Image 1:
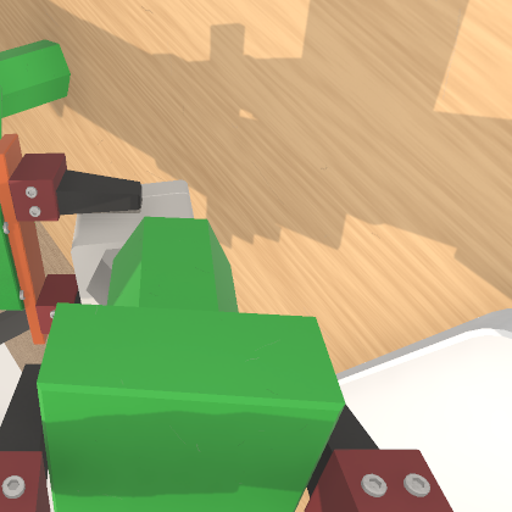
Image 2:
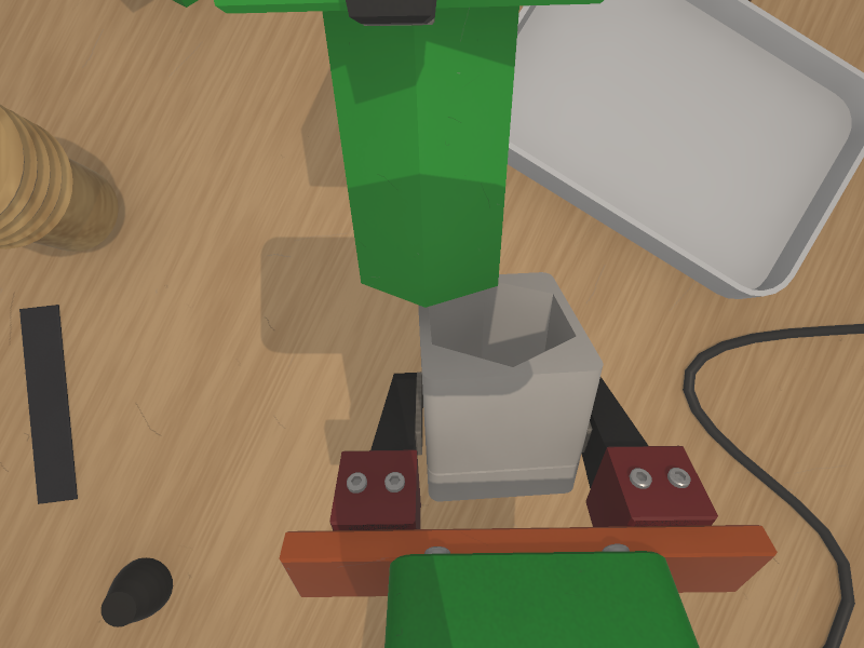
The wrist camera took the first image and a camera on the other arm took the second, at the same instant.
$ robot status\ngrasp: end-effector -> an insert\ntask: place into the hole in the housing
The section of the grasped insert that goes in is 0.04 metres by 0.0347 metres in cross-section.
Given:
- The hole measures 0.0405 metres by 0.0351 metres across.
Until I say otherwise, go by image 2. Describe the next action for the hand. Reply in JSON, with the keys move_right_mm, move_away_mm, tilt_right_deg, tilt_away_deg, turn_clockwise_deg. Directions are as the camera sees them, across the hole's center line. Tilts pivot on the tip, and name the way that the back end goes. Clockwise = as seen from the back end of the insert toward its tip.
{"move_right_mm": 17.5, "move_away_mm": -10.7, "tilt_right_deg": 0, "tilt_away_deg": 3, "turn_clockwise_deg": -7}
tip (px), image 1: (171, 262)
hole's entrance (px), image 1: (138, 285)
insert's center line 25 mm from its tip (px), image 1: (172, 309)
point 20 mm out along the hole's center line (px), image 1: (138, 320)
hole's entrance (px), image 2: (497, 317)
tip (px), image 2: (431, 264)
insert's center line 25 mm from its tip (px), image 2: (429, 172)
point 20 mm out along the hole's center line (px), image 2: (501, 246)
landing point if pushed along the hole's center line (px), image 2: (432, 295)
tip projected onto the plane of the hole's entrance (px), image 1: (169, 247)

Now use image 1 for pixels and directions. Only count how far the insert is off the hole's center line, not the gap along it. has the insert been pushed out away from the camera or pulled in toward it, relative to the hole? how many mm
pulled in toward the camera, 16 mm

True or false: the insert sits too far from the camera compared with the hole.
False
